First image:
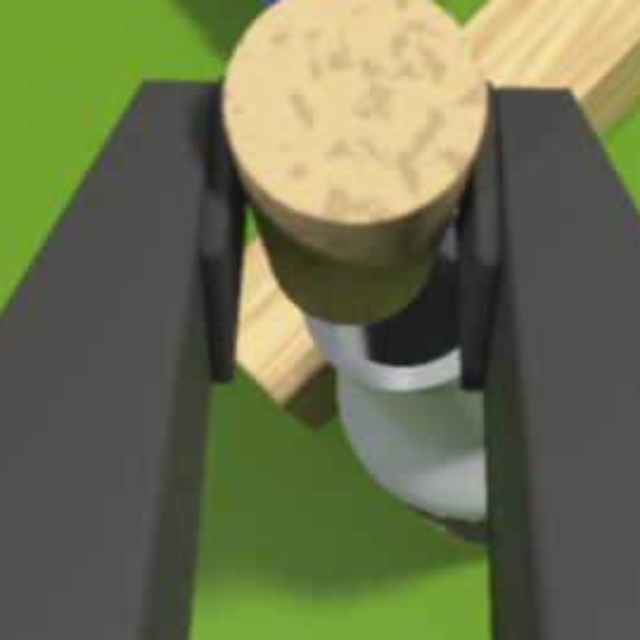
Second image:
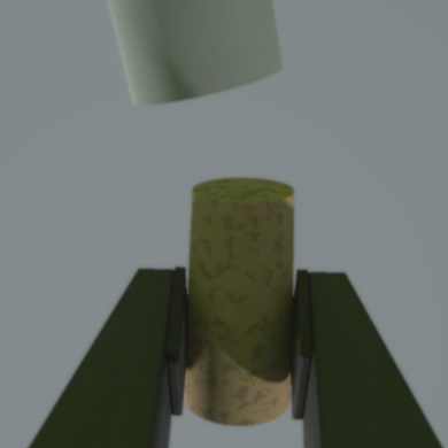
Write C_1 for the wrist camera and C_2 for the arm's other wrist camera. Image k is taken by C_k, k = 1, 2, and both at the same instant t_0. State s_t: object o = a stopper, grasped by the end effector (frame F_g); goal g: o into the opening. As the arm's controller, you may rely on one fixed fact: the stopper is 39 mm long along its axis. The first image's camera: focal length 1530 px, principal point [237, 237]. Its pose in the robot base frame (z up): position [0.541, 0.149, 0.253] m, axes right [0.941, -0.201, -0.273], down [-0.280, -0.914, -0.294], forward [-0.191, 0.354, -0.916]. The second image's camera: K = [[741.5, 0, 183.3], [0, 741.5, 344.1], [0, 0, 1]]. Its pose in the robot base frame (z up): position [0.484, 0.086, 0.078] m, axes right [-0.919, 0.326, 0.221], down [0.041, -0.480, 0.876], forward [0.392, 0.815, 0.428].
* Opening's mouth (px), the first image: [404, 283]
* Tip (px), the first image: [350, 244]
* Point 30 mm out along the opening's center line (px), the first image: [348, 196]
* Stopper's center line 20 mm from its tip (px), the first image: [352, 180]
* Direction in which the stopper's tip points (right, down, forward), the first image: [0.06, 0.28, 0.96]
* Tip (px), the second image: [243, 189]
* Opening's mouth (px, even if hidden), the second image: [206, 84]
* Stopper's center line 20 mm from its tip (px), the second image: [240, 302]
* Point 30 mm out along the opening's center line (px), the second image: [243, 262]
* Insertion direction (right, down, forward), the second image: [-0.22, -0.88, -0.43]
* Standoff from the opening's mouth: 17 mm
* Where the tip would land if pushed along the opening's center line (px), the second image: [222, 81]
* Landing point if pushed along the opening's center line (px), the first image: [382, 289]

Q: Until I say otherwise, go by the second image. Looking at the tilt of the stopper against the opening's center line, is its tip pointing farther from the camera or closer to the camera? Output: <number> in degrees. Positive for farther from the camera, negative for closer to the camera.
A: -0.1

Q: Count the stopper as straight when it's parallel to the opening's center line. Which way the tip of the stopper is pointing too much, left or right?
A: It points too much to the right.

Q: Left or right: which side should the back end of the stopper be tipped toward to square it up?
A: Right

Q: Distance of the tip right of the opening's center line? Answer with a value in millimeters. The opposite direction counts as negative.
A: +2

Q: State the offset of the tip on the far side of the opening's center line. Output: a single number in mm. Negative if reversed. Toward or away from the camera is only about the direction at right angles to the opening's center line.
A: -1

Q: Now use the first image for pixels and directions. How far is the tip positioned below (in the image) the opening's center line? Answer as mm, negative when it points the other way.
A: +1
